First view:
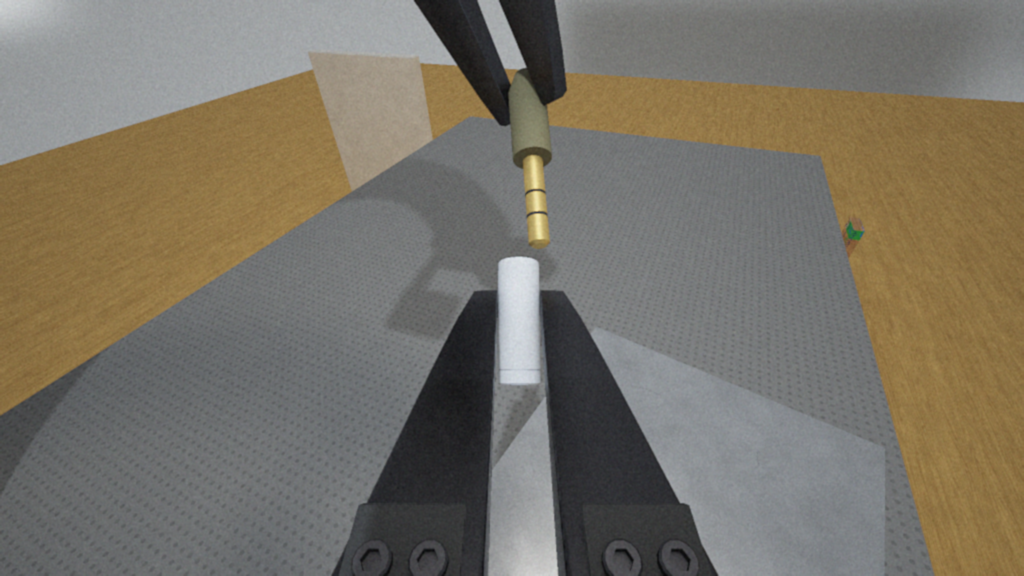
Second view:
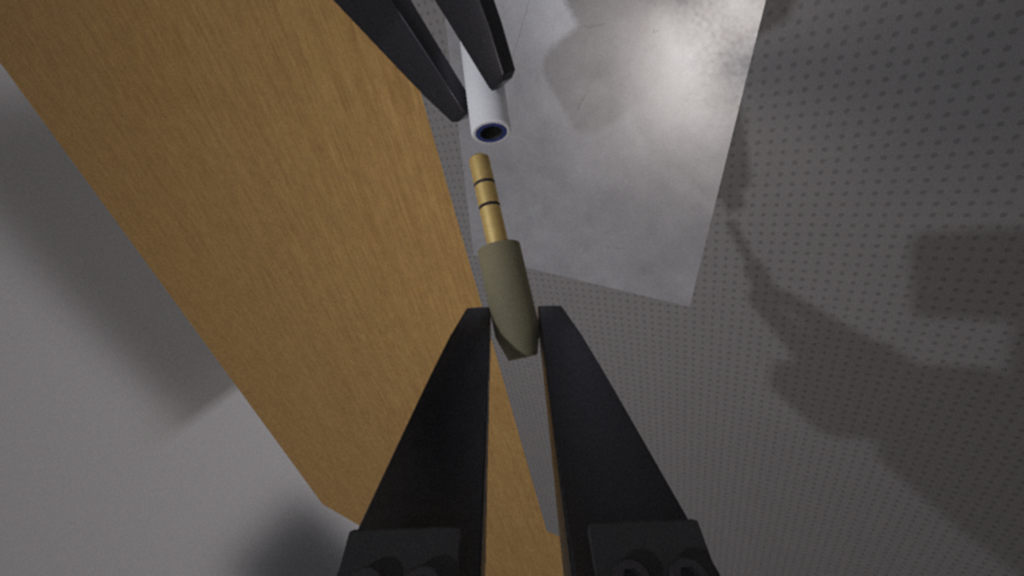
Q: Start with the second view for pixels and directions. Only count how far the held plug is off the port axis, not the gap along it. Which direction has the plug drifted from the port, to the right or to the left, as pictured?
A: It has drifted to the left.
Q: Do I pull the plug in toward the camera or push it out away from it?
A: Pull it in toward the camera, 4 mm.
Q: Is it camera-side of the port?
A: No.
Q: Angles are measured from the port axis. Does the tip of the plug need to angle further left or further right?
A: Further right
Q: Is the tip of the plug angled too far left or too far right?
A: Too far left
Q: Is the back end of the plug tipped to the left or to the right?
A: right
